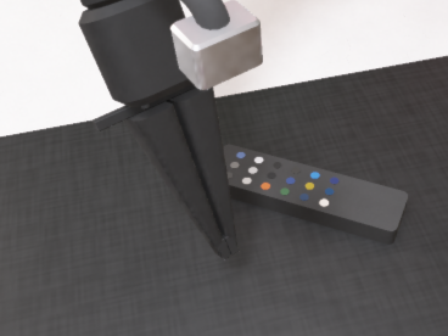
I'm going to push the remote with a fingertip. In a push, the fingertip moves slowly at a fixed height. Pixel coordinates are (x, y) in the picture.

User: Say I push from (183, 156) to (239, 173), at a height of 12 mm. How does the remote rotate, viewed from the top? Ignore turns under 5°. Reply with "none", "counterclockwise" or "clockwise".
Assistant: none

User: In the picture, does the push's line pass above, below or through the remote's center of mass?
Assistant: Through it
